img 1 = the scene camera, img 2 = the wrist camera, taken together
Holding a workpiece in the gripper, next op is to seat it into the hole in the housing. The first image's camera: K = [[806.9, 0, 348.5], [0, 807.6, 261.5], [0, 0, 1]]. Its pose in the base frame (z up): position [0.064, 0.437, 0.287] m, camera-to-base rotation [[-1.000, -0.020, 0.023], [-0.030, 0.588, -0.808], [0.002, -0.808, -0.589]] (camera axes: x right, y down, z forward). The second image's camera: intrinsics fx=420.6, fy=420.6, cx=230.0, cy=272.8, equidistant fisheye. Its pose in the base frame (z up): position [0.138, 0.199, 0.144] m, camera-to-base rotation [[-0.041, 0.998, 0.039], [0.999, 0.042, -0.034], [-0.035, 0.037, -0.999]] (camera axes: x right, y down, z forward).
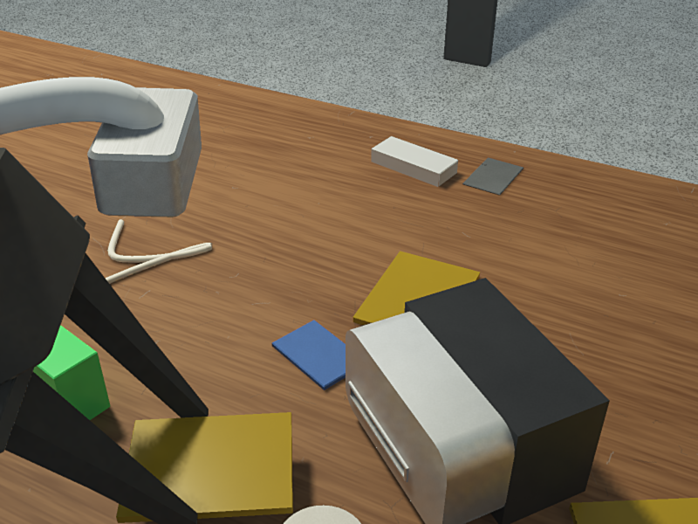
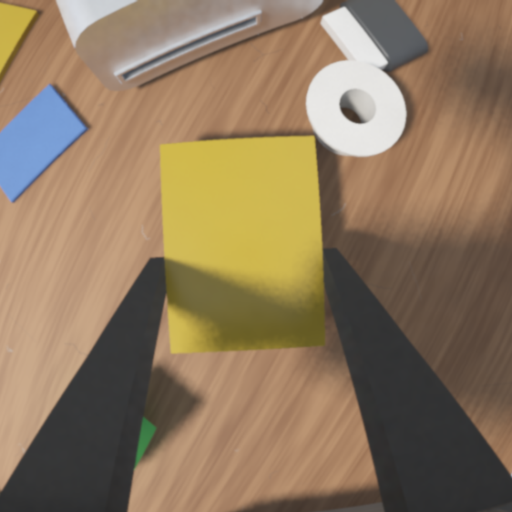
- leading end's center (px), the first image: [292, 459]
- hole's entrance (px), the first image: [375, 429]
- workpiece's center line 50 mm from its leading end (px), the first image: [181, 465]
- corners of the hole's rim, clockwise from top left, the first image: [350, 387], [403, 468], [403, 476], [350, 395]
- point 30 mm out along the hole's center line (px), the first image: [317, 450]
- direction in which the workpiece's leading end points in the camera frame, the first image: [1.00, -0.04, 0.05]
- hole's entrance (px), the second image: [190, 46]
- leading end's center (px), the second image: [237, 140]
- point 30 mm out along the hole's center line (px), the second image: [223, 110]
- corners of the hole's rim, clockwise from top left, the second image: [121, 75], [256, 16], [256, 23], [125, 80]
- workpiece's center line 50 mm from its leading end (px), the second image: [244, 281]
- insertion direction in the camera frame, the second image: [-0.42, -0.91, -0.02]
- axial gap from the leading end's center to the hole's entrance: 42.3 mm
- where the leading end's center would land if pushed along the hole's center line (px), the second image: [189, 47]
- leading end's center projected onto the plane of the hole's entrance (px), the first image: [375, 429]

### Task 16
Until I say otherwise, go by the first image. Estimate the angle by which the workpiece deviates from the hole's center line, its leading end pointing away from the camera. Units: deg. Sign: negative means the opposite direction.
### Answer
-14

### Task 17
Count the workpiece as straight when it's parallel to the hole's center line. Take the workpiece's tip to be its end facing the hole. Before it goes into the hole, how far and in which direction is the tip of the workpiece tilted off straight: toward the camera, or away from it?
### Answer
14° toward the camera

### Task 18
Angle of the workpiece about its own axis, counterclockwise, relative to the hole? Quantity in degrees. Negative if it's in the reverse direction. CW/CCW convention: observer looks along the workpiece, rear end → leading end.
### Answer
0
